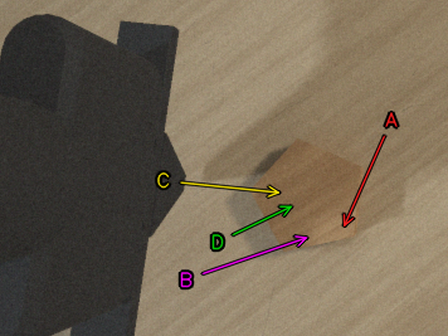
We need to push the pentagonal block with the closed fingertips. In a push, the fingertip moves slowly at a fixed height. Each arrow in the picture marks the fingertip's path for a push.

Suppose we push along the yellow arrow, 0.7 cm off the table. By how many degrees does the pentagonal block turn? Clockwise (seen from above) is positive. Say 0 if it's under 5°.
0
